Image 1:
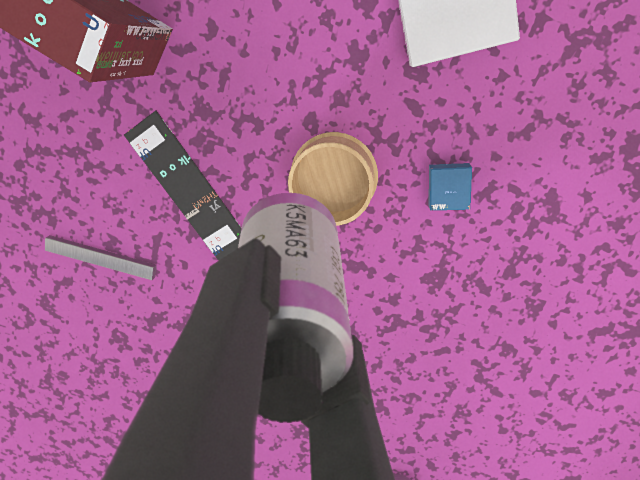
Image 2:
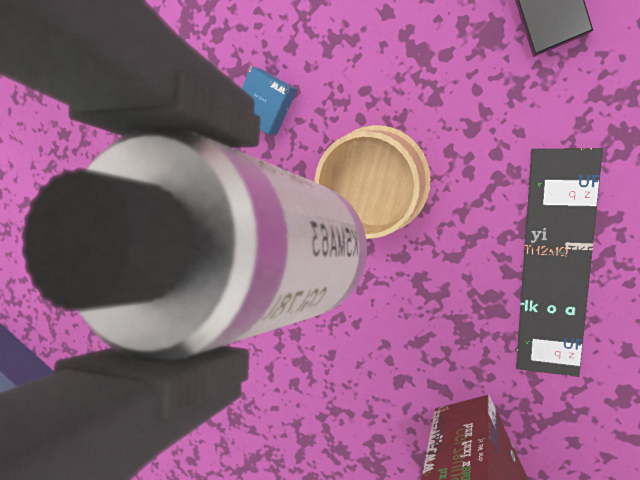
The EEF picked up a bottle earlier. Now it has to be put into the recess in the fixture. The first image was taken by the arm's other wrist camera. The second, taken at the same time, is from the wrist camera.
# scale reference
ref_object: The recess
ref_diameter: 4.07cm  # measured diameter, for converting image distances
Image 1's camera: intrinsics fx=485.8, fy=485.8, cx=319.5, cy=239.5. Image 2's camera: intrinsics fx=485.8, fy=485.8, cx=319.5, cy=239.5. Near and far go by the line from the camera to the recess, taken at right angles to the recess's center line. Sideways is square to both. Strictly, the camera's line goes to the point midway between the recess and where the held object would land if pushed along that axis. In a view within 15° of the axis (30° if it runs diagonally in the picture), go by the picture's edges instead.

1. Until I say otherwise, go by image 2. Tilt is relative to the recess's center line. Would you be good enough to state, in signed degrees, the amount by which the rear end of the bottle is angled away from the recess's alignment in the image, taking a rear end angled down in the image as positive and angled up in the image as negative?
-14°
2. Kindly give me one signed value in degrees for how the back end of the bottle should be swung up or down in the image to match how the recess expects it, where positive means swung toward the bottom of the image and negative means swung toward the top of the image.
+14°
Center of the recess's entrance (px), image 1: (330, 185)
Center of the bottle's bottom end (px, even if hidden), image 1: (289, 232)
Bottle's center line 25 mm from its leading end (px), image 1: (288, 273)
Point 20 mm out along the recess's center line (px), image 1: (325, 196)
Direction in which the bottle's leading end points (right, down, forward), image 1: [-0.04, -0.55, 0.83]
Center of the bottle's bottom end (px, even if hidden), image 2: (305, 249)
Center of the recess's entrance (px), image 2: (364, 186)
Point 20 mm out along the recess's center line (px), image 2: (352, 193)
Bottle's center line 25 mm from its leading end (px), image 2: (262, 247)
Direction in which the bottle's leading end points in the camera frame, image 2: [0.35, 0.04, 0.94]
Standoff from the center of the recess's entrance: 80.0 mm
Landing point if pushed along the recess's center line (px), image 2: (373, 202)
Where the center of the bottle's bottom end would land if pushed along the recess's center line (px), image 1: (317, 178)
